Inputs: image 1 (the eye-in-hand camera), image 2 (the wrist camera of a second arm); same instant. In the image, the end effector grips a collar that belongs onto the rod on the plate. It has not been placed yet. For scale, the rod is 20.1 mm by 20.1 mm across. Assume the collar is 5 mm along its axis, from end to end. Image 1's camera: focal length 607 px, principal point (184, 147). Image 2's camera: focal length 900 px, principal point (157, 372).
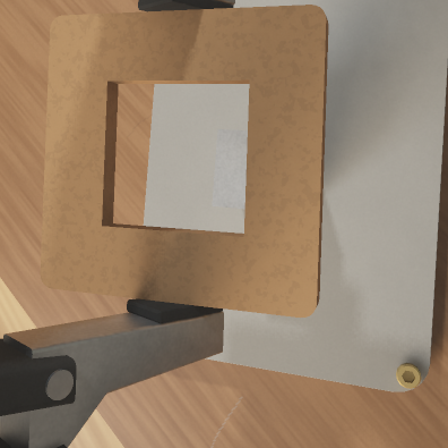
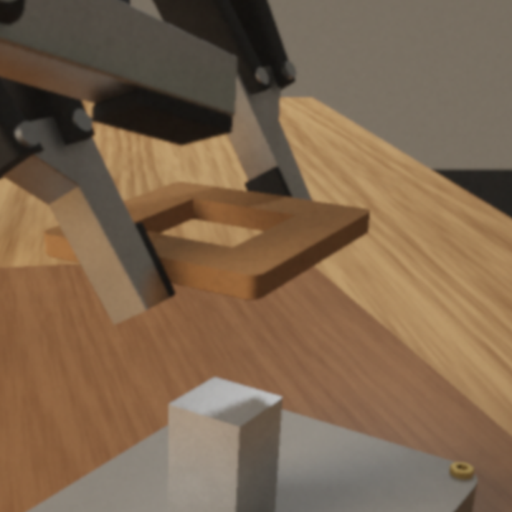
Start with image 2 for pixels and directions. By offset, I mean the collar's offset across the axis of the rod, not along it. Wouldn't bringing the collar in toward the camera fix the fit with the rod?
Yes

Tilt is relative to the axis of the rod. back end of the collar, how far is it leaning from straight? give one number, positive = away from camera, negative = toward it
-2°

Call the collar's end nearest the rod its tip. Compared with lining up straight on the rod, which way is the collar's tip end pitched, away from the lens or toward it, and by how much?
Away from the lens, 2°

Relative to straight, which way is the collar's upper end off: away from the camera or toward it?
Its upper end is off toward the camera.

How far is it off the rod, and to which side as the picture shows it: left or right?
5 mm to the left
